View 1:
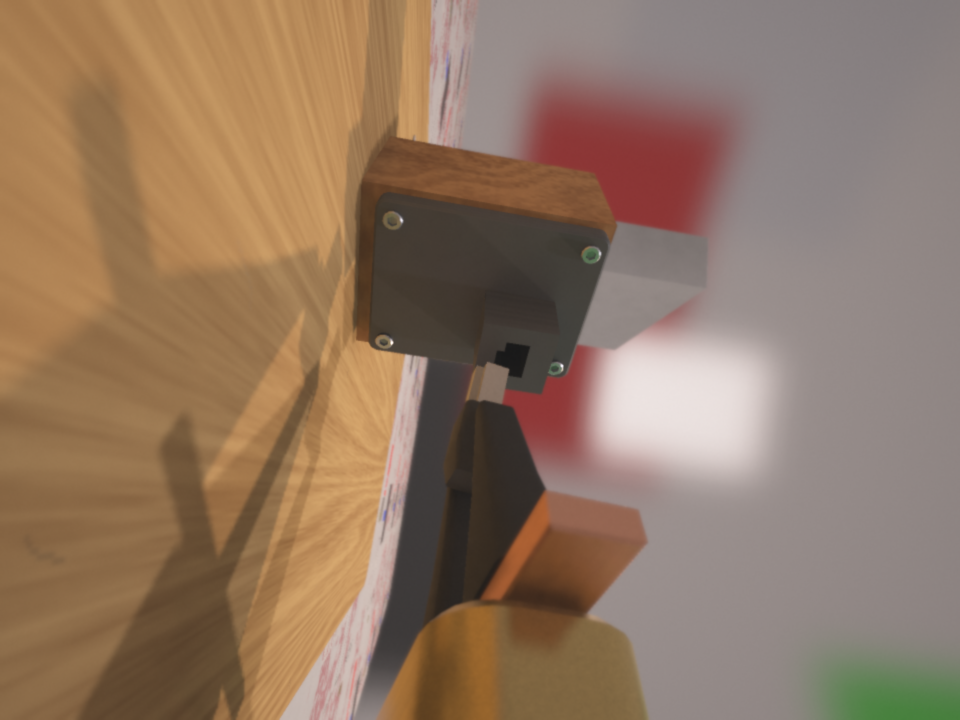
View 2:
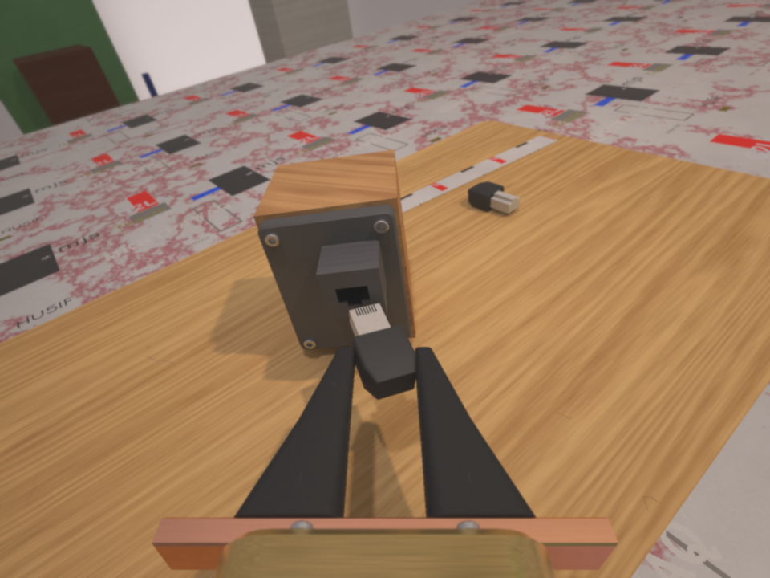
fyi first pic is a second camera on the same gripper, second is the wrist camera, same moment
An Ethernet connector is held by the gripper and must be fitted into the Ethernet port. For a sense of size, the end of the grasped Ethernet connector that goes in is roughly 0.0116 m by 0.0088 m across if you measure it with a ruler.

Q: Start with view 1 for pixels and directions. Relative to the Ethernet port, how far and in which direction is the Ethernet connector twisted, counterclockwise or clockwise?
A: It's twisted 8° clockwise.
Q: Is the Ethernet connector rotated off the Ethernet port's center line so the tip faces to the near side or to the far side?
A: near side
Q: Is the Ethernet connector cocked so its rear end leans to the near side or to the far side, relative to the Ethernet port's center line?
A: far side
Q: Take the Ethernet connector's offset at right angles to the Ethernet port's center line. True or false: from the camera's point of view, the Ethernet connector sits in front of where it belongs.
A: False
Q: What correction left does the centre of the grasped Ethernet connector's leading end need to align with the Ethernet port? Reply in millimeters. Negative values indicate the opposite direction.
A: -6.4
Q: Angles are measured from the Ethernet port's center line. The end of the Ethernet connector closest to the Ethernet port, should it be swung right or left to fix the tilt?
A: It should be swung left.
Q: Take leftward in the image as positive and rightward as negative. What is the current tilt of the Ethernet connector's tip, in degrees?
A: -10°
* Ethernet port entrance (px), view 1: (514,360)
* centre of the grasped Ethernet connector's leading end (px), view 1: (492,375)
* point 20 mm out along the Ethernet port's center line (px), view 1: (515,405)
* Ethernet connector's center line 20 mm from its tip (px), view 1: (479,434)
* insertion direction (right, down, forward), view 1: [0.03, -0.60, 0.80]
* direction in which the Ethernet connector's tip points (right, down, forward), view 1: [0.20, -0.79, 0.58]
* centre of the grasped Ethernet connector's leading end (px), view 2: (364,312)
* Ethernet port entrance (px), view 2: (352,294)
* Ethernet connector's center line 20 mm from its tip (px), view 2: (381,352)
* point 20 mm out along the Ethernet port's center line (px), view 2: (349,332)
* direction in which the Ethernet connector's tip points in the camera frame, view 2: [-0.33, -0.65, 0.69]
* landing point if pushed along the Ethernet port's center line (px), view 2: (364,305)
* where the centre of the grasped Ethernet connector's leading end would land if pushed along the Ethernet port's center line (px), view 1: (492,366)
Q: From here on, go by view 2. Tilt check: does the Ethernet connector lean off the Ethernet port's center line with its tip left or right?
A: left
